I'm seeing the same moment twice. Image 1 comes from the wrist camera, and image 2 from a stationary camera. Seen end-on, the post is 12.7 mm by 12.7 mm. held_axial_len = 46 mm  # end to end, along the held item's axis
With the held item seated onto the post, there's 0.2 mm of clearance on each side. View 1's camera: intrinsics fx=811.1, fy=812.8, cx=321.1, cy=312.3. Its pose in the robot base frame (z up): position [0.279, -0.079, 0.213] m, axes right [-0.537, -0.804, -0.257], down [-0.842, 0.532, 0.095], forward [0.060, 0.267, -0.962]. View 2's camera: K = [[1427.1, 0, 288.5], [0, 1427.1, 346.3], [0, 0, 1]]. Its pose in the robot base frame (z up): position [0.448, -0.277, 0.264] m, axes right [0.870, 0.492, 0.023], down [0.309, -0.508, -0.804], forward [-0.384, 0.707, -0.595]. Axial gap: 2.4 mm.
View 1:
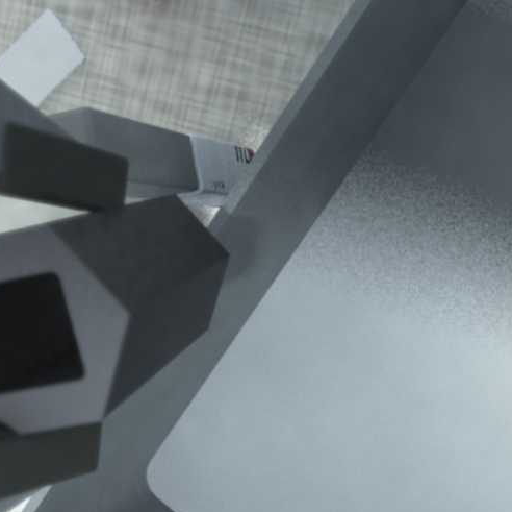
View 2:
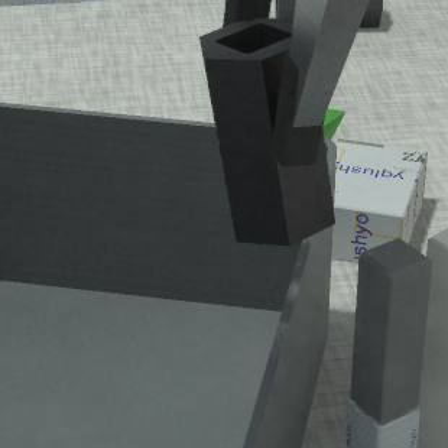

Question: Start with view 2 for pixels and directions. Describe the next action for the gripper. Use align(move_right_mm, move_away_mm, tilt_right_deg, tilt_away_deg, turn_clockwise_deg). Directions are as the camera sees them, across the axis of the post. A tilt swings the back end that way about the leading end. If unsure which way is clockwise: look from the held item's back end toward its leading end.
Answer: align(27.0, -8.8, 9, -3, 2)
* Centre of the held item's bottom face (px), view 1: x=155, y=269
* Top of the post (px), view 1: x=60, y=148
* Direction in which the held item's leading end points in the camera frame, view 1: [0.14, -0.22, 0.97]
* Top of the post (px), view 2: x=396, y=254
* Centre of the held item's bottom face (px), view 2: x=282, y=220
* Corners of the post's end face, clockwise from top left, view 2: x=363, y=251, x=399, y=237, x=428, y=258, x=392, y=272
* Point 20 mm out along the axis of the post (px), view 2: x=402, y=179
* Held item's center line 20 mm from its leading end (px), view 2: x=270, y=143
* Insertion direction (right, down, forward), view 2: [-0.02, 0.80, 0.59]
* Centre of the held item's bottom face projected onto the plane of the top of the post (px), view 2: x=282, y=229
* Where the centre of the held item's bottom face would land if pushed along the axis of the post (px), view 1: x=161, y=268
